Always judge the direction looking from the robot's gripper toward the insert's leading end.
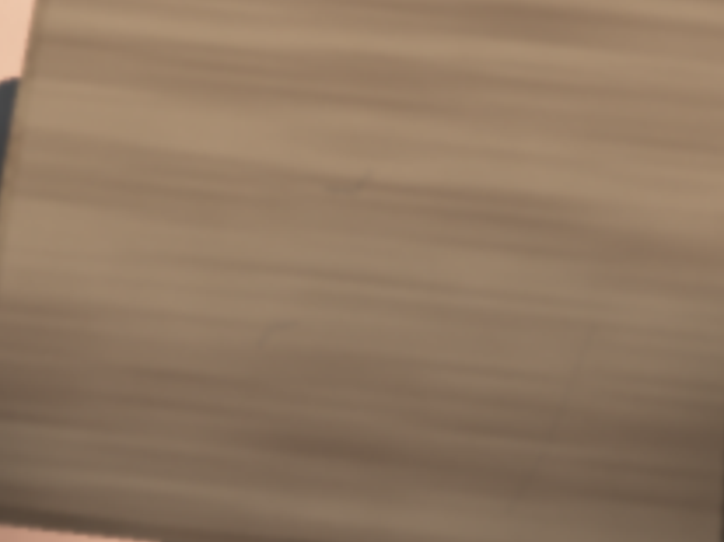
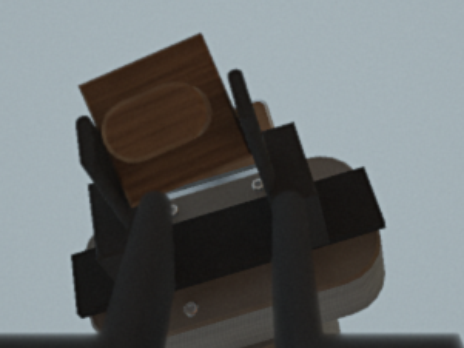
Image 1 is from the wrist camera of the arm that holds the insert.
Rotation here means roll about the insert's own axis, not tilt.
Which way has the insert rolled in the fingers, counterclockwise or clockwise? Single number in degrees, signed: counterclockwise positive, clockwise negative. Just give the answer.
-6.3

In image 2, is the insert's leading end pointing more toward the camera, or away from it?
Toward

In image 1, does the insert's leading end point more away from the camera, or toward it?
Away
